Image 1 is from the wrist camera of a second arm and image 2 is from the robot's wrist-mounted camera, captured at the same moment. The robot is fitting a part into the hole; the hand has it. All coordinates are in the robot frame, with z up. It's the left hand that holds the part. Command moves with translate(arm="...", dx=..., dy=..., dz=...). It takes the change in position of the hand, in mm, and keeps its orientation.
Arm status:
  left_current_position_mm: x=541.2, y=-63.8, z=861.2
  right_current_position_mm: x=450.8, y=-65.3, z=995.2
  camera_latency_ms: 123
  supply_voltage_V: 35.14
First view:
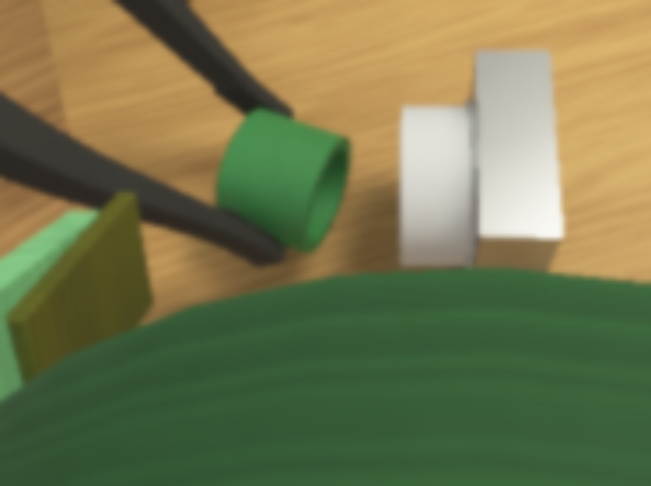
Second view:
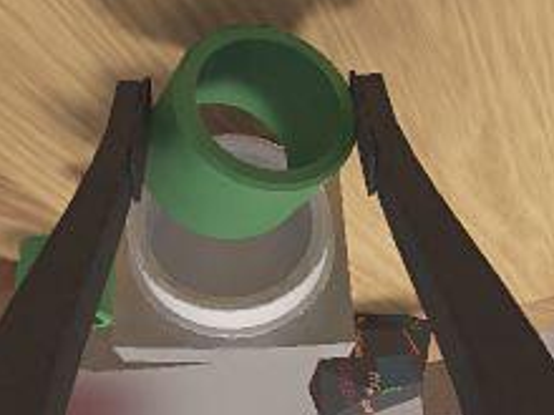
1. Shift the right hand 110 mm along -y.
translate(arm="right", dx=0.0, dy=-110.0, dz=0.0)
